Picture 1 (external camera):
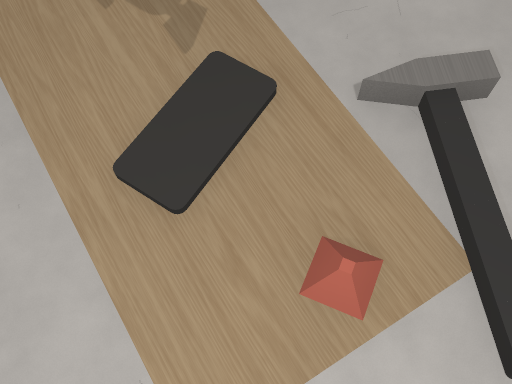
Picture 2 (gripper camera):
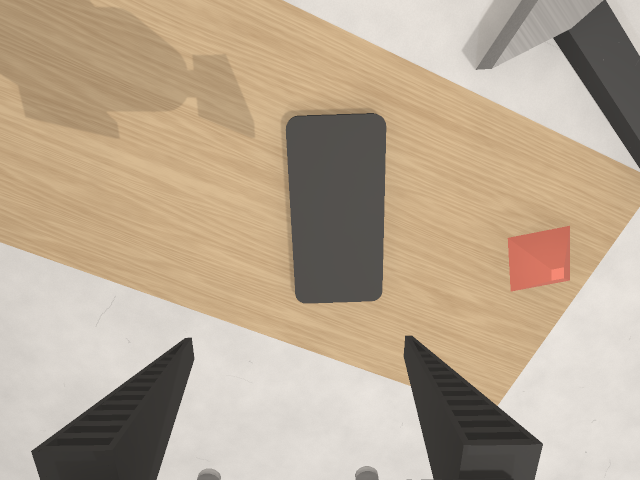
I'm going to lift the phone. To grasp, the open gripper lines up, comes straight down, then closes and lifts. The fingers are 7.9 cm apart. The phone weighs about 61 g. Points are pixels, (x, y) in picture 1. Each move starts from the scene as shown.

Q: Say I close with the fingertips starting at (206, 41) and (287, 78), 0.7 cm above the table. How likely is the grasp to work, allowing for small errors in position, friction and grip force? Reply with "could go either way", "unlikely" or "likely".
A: unlikely

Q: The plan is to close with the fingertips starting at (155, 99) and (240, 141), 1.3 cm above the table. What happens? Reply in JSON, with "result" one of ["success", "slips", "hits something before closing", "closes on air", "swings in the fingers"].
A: {"result": "closes on air"}

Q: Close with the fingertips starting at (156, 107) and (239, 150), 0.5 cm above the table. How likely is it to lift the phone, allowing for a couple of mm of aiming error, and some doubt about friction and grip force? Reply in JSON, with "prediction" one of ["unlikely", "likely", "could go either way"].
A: {"prediction": "likely"}
